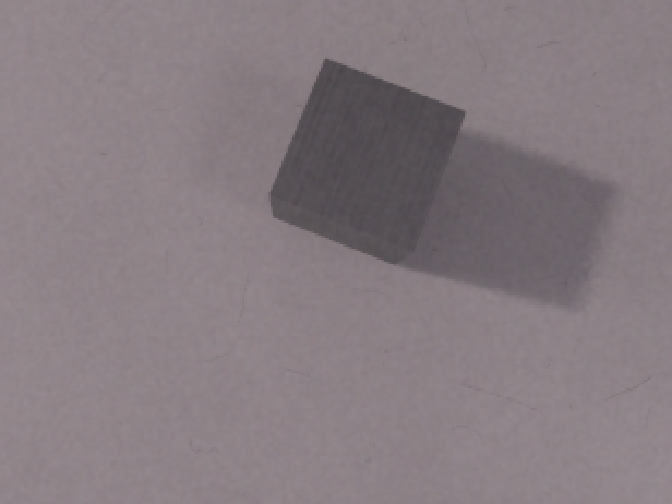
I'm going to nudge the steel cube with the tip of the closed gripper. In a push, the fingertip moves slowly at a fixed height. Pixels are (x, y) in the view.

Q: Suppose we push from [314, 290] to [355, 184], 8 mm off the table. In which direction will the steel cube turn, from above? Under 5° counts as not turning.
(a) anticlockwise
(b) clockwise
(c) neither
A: c
